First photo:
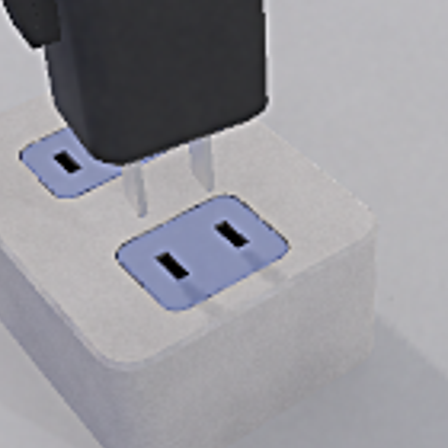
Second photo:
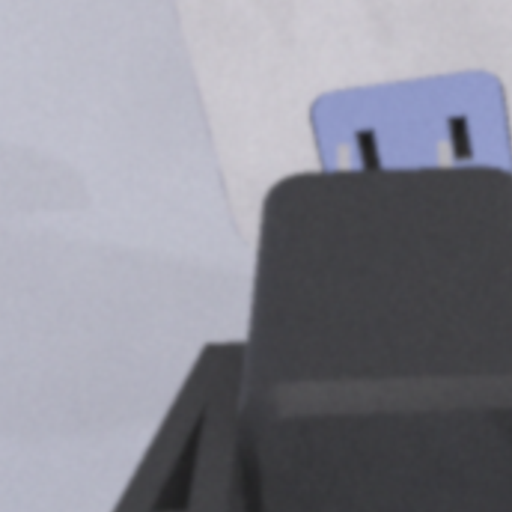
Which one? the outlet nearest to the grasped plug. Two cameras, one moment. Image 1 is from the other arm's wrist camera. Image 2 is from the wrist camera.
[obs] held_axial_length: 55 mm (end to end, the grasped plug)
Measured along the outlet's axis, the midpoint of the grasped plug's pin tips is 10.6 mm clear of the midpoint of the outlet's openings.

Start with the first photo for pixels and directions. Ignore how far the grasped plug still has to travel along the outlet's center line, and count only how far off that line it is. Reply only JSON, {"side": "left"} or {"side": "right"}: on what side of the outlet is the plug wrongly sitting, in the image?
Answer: {"side": "left"}

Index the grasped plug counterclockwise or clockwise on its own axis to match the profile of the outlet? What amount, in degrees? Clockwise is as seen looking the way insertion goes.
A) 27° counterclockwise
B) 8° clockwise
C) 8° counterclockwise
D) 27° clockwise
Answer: C

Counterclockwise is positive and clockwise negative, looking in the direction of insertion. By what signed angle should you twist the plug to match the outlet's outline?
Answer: +8°

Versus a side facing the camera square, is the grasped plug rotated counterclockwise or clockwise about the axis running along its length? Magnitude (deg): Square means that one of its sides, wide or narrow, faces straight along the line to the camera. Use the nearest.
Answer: counterclockwise, 20°

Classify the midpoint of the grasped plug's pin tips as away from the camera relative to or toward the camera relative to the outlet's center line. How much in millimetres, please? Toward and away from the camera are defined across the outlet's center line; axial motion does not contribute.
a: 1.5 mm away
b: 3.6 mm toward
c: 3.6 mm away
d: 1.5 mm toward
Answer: c

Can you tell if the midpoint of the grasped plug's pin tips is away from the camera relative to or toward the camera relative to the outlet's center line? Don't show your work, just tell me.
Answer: away
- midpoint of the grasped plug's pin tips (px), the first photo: [170, 195]
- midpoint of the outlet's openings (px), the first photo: [201, 249]
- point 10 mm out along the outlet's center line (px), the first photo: [197, 207]
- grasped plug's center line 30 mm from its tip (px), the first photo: [153, 48]
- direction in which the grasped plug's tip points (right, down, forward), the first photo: [-0.02, 0.60, 0.80]
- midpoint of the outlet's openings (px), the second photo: [414, 145]
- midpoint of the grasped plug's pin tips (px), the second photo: [394, 162]
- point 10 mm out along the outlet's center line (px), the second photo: [416, 189]
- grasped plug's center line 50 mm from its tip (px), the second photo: [404, 460]
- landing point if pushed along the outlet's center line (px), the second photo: [393, 116]
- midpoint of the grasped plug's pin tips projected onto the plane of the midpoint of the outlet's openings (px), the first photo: [176, 239]
